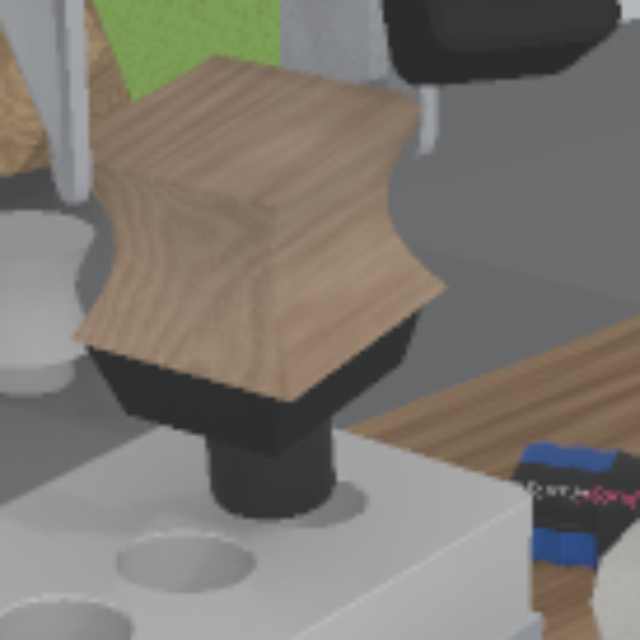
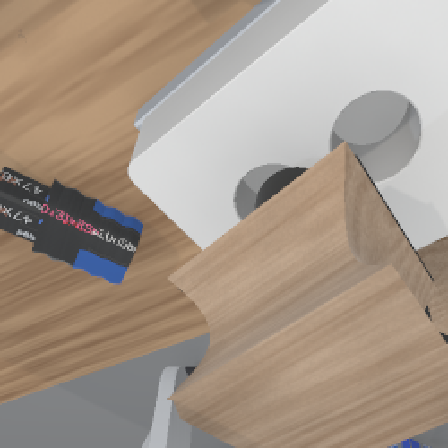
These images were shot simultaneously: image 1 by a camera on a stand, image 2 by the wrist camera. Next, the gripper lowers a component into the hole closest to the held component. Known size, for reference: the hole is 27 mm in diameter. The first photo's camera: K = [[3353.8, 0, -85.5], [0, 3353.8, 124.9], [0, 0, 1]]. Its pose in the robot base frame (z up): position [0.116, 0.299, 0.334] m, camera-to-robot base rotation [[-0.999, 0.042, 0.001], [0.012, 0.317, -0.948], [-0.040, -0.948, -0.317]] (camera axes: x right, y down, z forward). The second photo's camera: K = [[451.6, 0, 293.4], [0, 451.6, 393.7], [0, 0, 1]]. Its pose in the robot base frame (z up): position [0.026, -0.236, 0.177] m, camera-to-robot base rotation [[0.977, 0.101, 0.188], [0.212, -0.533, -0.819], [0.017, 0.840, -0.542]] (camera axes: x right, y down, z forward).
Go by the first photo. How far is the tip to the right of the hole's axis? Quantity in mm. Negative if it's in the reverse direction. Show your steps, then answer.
Tip at (273, 490), hole at (299, 499)
Gap along the axis ≈ 4.2 mm
Pushed straight in, it lands at (273, 508)
Its miss has a component of 25.7 px to the left
Scale that way ≈ 4.92 px/mm
Offset = 25.7 / 4.92 = 5.2 mm
So: -5.2
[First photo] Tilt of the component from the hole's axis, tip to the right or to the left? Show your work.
Tip at (273, 490)
50 mm back along its center line: (255, 269)
If it were straight, that would be at (271, 260)
The difference has a component of 16.5 px to the left
At about 5.07 px/mm, that's 16.5 / 5.07 = 3.3 mm
Its tail end leans asin(3.3 / 50) = 4° that way, so its tip points to the right
So: Right
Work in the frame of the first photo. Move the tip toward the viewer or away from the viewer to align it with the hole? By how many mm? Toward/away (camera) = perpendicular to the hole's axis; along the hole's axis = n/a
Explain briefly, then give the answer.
The first photo: tip at (273, 490), hole at (299, 499)
The second photo: tip at (294, 203), hole at (275, 204)
Let g be the gap along the axis, d the offset away from the first photo's camera, and s the offset to the right in the first photo
s ≈ -5.2 mm
In the first photo it looks 1.8 mm out along the axis: 0.91 g + 0.42 d = 1.8
In the second photo it looks -0.2 mm out along the axis: 0.56 g + 0.79 d - 0.23 s = -0.2
Solving: g = 4.2 mm, d = -4.7 mm
So: 4.7 mm away
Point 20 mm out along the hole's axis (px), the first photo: (298, 409)
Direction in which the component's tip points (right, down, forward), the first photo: [0.11, 0.91, 0.39]
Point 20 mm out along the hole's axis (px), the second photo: (274, 243)
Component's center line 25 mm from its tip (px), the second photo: (303, 250)
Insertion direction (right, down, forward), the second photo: [-0.02, -0.84, 0.54]
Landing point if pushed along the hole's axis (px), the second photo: (294, 196)
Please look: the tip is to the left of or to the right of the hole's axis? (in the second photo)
Right
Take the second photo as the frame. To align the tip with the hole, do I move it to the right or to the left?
Left
